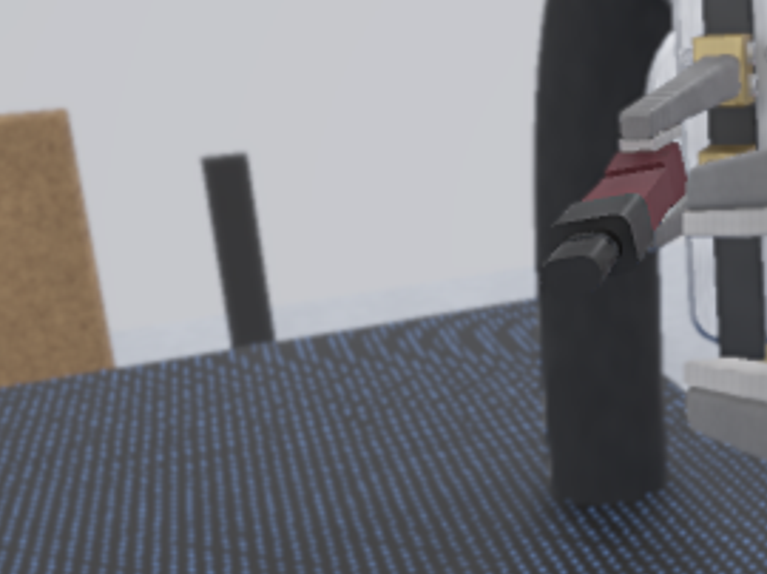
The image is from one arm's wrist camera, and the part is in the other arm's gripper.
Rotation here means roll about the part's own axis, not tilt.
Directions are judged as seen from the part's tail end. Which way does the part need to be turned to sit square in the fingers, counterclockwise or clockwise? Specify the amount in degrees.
counterclockwise, 9°
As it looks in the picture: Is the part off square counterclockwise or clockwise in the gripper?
counterclockwise
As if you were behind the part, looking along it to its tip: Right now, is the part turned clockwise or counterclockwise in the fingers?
clockwise
